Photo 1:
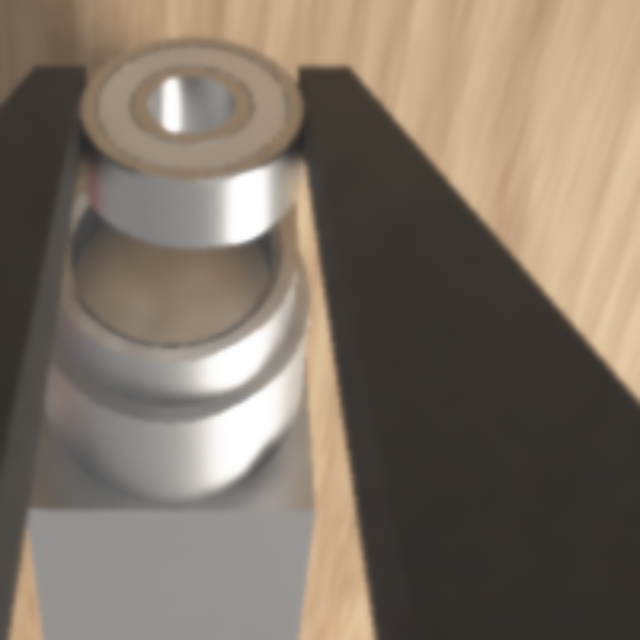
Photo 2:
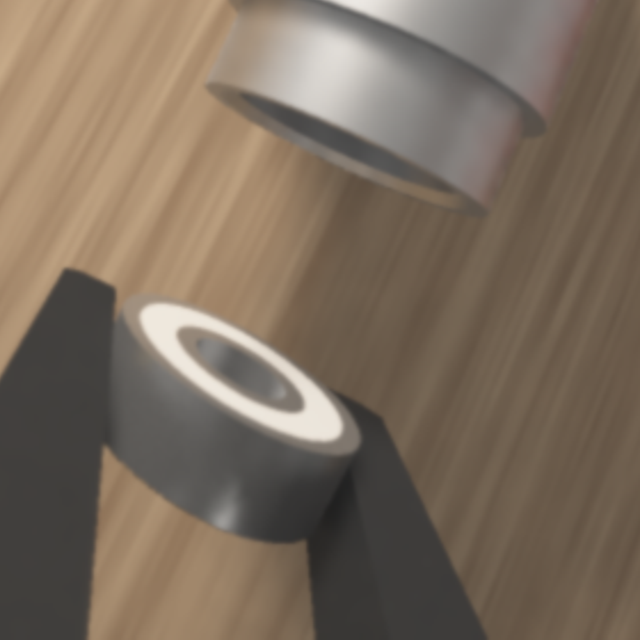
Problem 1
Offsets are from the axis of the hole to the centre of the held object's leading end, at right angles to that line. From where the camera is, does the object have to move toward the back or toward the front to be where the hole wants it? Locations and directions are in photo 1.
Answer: back
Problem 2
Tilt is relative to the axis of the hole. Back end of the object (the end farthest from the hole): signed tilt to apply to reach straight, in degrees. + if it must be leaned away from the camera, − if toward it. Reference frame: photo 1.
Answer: -12.8°
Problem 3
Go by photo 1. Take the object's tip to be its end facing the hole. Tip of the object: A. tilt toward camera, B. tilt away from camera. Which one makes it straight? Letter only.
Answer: B
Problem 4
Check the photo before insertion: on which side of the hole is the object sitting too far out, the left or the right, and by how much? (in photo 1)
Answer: The right, 2.2 mm
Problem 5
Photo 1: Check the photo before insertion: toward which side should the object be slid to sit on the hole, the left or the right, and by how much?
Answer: The left, 2.2 mm
